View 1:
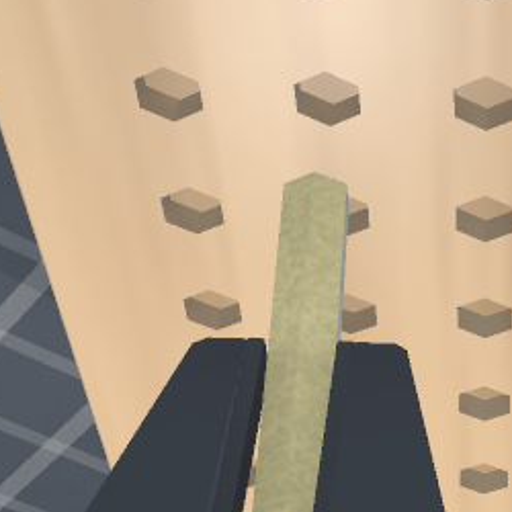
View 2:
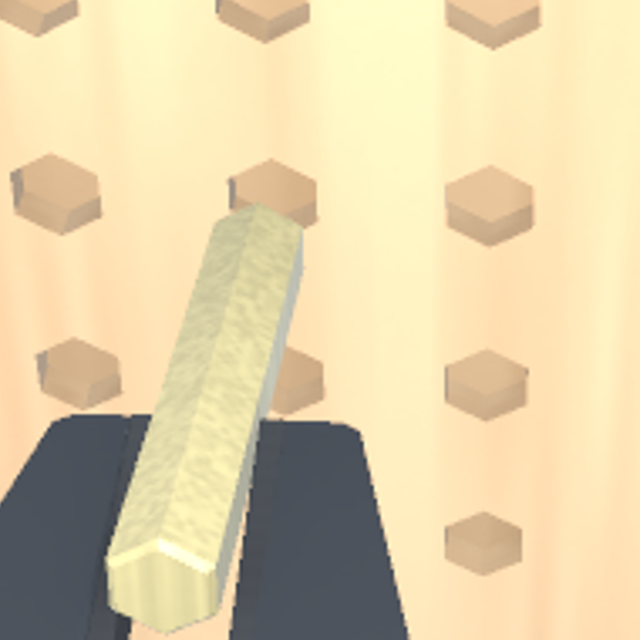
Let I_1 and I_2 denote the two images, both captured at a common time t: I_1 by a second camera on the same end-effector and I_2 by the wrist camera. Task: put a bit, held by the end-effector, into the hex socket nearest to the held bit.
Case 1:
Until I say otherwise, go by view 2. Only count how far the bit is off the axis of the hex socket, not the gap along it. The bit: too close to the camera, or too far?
Too close
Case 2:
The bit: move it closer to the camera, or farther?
Farther
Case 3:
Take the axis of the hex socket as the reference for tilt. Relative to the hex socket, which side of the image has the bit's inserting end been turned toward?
Right
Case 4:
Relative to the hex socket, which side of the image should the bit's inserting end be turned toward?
Left
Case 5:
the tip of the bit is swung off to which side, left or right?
right
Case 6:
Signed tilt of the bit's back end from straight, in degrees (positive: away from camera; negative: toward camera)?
-3.5°
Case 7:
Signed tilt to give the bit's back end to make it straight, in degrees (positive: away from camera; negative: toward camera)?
+3.5°
